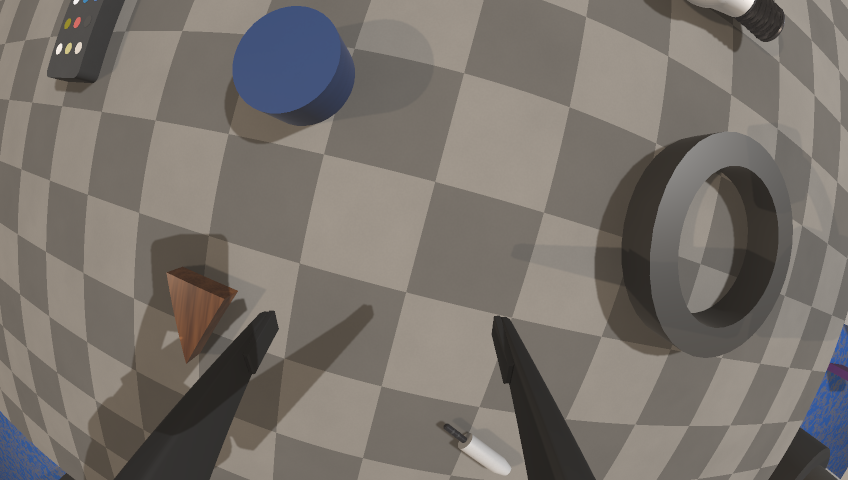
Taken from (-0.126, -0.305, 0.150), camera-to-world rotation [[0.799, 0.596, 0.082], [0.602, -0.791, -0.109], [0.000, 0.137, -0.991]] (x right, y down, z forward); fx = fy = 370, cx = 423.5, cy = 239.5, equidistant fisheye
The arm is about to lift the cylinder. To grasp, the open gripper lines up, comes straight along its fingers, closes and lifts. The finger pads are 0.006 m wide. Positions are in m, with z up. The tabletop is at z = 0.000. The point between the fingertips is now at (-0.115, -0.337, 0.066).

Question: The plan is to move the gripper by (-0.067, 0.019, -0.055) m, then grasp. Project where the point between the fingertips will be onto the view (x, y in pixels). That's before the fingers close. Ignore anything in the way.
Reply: (290, 133)

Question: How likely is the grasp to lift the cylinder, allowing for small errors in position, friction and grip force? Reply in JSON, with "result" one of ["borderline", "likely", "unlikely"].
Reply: {"result": "unlikely"}

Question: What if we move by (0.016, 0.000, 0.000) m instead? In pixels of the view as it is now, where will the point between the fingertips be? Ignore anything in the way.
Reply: (434, 360)

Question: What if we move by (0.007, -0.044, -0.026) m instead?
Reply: (334, 399)

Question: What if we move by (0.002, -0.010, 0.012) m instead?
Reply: (358, 380)

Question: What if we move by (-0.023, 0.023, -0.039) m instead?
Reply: (379, 188)
